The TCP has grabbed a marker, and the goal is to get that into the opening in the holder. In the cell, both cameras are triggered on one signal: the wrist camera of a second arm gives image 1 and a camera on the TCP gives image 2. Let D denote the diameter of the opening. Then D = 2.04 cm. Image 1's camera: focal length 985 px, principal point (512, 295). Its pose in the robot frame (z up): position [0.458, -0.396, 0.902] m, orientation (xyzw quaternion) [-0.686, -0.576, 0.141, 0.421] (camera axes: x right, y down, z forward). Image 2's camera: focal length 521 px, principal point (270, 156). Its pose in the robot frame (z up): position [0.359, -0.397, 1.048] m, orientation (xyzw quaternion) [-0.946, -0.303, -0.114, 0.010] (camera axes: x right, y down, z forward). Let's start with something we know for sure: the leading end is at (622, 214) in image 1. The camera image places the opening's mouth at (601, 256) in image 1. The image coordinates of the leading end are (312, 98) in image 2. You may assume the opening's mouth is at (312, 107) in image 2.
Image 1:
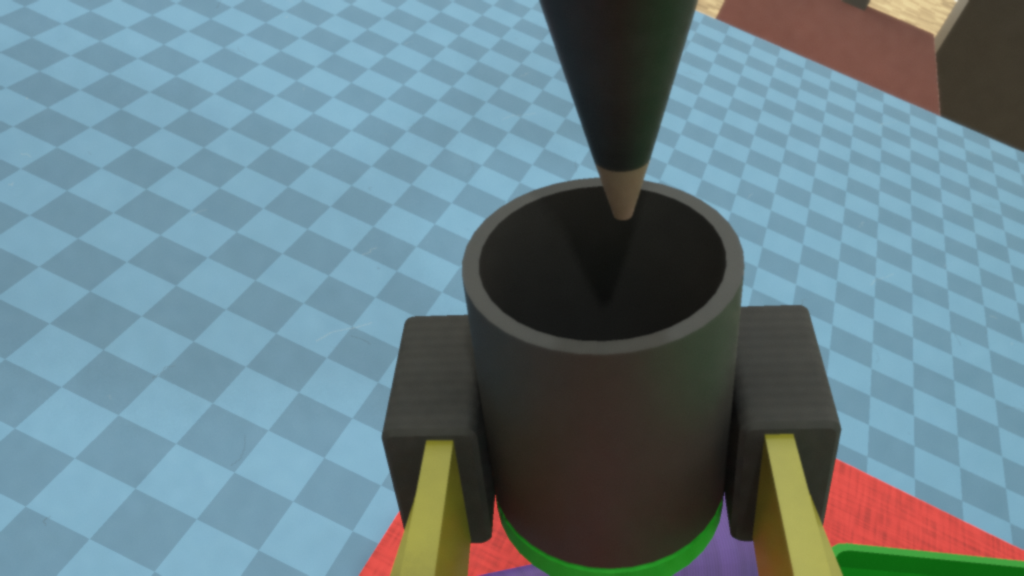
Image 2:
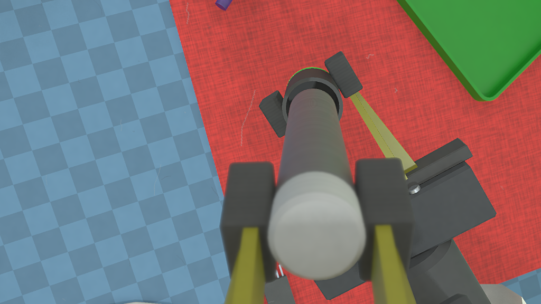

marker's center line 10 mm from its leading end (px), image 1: (621, 110)
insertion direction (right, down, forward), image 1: [0.08, 0.75, 0.65]
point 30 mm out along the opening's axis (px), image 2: (313, 126)
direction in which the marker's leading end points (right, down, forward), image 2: [0.07, -0.29, 0.95]
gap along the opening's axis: 1.7 mm
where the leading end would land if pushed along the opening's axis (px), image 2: (312, 97)
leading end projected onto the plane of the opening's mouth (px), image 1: (623, 230)
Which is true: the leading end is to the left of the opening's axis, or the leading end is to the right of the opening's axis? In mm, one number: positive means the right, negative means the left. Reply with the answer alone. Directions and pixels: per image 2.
-0.2
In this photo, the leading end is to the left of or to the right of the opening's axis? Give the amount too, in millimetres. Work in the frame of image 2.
0.2 mm left
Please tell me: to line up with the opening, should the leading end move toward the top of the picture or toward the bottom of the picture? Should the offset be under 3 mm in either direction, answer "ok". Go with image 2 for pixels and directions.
down
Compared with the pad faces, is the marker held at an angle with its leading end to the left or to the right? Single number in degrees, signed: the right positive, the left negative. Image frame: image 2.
0.0
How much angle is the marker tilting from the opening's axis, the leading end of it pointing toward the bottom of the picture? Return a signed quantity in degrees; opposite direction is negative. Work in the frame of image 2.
-0.4
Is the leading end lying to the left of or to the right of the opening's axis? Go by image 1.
right
